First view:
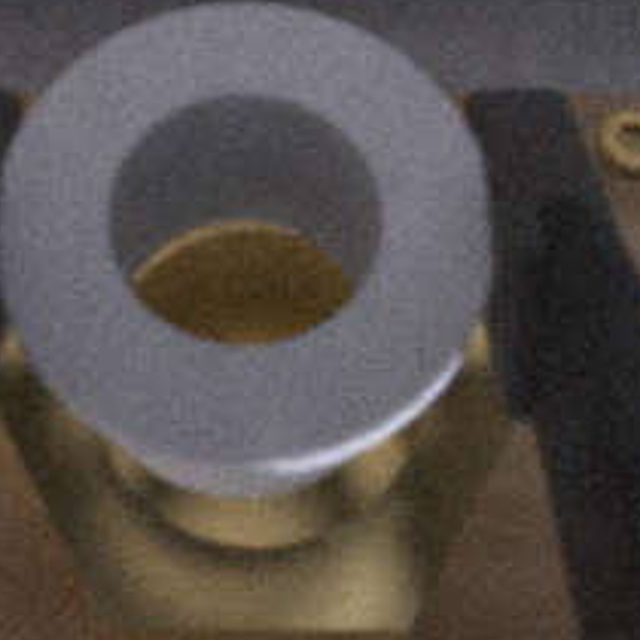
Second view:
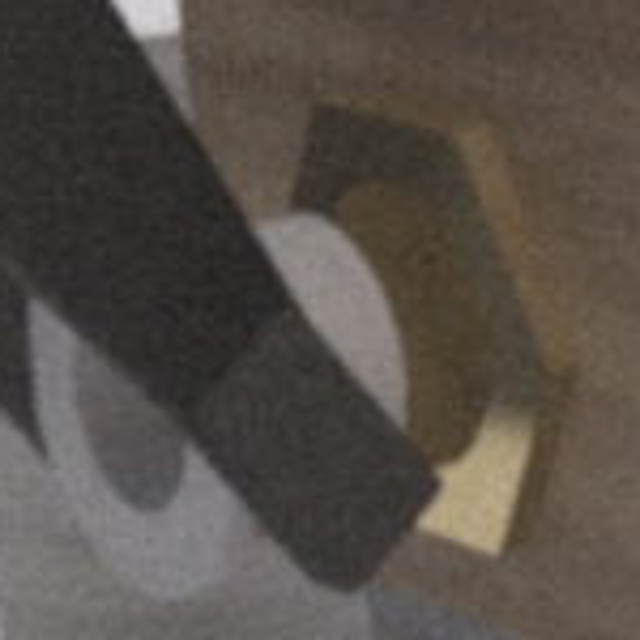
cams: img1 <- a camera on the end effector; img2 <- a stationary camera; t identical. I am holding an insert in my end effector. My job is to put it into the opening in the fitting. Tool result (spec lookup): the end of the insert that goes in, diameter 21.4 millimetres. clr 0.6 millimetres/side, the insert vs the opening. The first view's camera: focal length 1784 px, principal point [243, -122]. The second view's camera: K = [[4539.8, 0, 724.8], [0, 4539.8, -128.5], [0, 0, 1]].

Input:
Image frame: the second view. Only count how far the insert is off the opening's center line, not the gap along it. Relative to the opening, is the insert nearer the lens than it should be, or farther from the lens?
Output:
Nearer

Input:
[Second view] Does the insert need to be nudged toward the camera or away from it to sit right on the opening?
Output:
Away from it

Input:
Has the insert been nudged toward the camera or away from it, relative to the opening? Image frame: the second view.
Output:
Toward it
